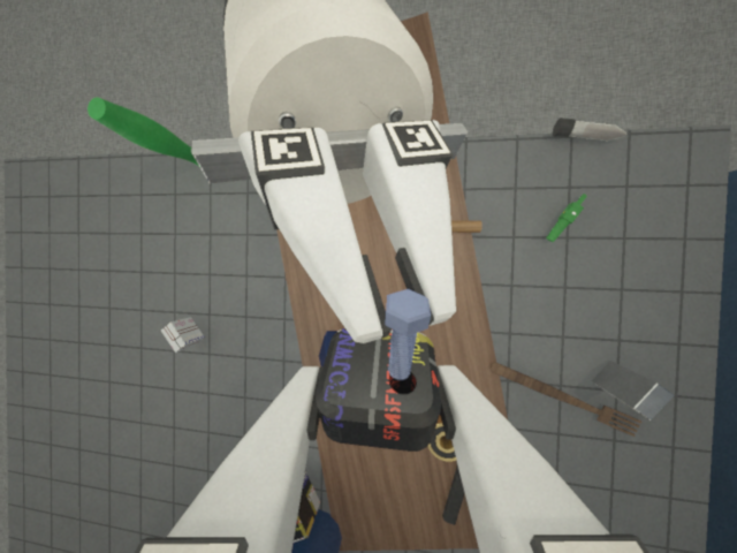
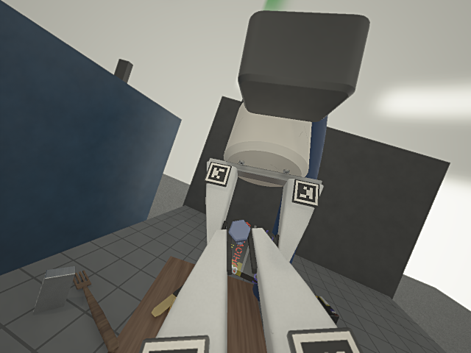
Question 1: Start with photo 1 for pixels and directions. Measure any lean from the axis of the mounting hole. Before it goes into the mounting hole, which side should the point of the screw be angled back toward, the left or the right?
It should be angled back toward the right.

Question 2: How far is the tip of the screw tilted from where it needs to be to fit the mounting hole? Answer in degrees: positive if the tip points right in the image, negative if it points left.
-2°

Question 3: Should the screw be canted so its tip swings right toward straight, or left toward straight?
Right

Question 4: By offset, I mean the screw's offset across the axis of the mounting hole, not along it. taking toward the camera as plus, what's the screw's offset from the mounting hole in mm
-2.2 mm

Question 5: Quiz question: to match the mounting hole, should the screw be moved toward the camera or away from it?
Toward it

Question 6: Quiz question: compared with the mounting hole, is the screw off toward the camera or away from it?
Away from it

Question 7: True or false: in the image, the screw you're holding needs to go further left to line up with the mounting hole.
False

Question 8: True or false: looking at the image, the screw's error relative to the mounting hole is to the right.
False

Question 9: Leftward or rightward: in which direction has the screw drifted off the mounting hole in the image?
Leftward
